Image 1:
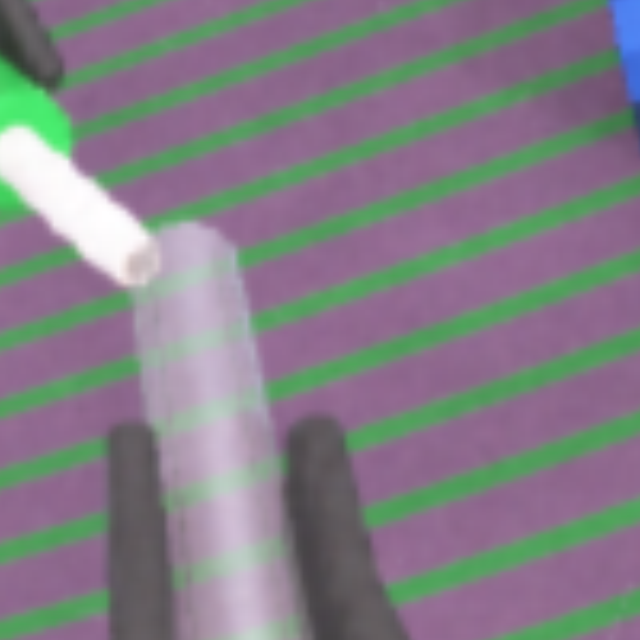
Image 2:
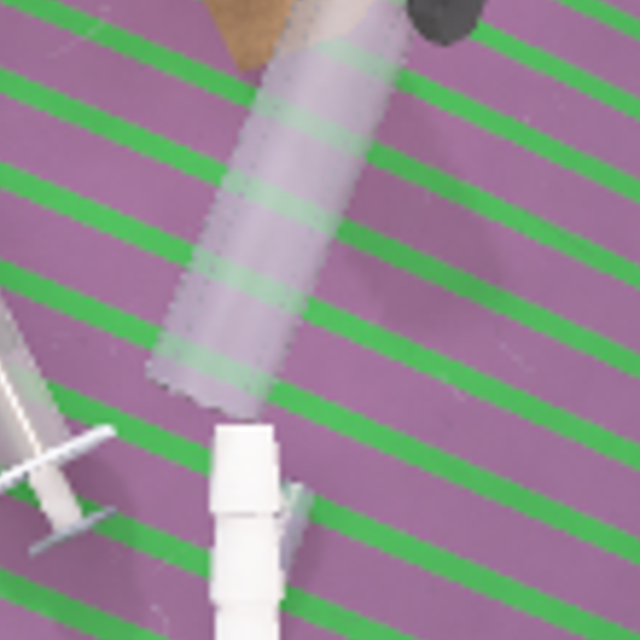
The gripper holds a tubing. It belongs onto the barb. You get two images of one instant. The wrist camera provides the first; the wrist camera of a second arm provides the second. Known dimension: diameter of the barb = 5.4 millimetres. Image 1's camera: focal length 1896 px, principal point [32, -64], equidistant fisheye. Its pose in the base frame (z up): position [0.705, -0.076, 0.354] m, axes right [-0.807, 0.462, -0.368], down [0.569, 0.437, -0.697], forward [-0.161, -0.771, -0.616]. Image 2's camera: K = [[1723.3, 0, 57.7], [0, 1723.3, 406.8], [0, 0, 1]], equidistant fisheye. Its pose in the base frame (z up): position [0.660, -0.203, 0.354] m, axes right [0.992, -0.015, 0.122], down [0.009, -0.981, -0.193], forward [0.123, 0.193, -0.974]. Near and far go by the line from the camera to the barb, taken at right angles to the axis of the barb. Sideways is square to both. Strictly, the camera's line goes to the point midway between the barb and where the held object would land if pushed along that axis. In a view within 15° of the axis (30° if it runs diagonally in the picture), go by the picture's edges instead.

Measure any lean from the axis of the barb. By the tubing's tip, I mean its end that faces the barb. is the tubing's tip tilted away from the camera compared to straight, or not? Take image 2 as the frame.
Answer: yes
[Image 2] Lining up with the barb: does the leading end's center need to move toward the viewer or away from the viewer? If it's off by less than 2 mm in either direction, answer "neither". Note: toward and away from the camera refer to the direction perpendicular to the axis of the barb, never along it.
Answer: neither
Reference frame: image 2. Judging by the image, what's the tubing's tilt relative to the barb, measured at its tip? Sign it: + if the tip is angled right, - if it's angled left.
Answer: -23°
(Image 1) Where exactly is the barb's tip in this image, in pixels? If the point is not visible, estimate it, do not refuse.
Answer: [138, 263]
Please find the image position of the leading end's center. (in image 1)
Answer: [183, 266]
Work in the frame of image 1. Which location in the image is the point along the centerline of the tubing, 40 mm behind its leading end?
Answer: [231, 577]
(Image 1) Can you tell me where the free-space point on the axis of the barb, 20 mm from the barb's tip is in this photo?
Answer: [257, 369]
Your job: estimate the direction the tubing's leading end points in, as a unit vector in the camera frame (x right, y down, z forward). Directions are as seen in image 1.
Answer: [-0.01, -0.36, 0.93]
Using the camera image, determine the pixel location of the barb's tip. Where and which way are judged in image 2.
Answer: [243, 425]
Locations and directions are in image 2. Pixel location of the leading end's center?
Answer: [200, 400]
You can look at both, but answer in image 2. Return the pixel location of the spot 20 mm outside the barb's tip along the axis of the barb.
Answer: [237, 148]
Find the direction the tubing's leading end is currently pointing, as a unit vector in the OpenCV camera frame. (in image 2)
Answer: [-0.37, 0.92, 0.10]
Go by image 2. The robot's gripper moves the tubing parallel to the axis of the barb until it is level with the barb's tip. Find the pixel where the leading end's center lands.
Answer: [201, 425]
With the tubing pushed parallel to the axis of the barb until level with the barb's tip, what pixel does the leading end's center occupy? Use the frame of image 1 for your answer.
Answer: [173, 258]
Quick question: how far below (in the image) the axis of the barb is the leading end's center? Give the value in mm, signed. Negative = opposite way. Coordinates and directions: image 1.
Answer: -2
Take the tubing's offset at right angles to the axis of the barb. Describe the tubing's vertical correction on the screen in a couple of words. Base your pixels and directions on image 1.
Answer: Move it down
